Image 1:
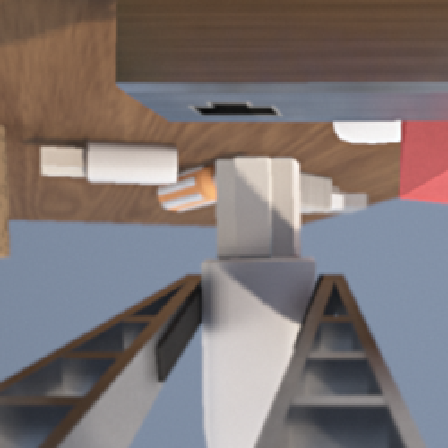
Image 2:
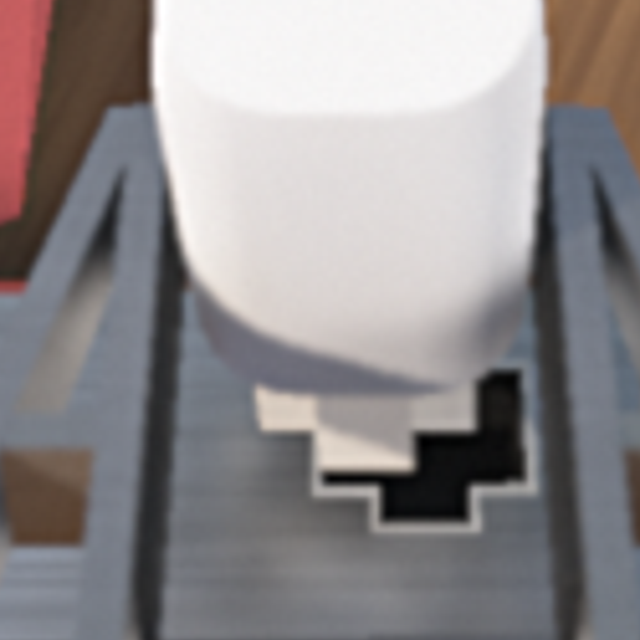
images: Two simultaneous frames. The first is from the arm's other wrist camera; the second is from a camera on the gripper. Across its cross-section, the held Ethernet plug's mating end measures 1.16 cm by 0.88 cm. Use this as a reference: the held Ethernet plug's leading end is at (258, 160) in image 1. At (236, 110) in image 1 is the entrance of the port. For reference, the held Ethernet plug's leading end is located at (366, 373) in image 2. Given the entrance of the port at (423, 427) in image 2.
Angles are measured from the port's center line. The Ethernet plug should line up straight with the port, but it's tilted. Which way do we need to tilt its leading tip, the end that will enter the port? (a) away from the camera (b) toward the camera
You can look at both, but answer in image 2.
a

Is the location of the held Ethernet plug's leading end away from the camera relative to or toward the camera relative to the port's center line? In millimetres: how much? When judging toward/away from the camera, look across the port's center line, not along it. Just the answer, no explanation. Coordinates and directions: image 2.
away, 0.5 mm

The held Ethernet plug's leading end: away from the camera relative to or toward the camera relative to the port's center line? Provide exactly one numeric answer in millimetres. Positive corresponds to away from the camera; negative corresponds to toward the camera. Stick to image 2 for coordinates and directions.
0.5
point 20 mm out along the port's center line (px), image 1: (234, 240)
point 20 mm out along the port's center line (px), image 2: (431, 307)
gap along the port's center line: 7.6 mm
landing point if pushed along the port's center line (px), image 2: (366, 416)
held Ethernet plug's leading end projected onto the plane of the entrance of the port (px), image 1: (258, 111)
